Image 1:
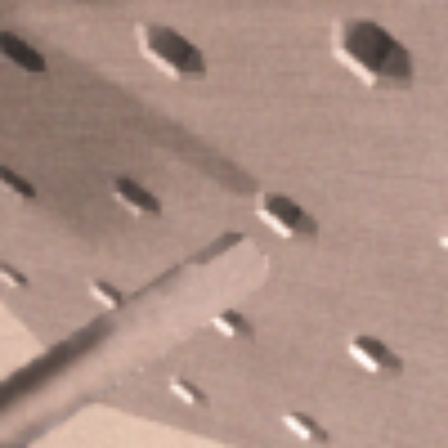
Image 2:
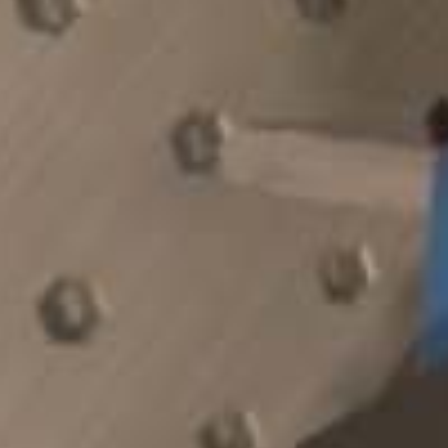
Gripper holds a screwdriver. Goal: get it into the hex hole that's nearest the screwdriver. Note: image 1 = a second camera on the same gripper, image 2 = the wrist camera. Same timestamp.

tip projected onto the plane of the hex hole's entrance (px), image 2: (212, 160)
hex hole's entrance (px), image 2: (202, 142)
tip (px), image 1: (249, 256)
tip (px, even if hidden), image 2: (237, 155)
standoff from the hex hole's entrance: 9.9 mm
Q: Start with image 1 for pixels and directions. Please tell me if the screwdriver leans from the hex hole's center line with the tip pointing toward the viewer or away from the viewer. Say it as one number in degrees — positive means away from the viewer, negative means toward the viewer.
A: 11
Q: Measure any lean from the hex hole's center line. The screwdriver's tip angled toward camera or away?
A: away
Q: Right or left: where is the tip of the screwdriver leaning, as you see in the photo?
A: right
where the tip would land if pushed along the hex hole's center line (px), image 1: (282, 204)
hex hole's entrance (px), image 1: (286, 217)
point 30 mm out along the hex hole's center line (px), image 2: (286, 122)
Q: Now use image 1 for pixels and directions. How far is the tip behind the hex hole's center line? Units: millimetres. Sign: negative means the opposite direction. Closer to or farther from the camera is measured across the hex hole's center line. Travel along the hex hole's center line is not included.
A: -2.9
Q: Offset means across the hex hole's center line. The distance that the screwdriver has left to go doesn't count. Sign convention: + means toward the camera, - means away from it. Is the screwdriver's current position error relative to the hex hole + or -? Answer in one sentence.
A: The error is +.
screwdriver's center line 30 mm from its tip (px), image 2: (390, 175)
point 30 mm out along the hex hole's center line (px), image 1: (180, 379)
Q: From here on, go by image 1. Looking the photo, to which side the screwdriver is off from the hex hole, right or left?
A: Left
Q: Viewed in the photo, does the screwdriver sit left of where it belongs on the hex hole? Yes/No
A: Yes
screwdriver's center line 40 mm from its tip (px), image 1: (30, 402)
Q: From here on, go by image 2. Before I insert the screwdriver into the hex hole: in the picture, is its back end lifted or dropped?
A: Dropped
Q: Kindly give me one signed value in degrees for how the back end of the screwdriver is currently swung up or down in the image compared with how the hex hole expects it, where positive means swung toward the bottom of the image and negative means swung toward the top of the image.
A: +13°
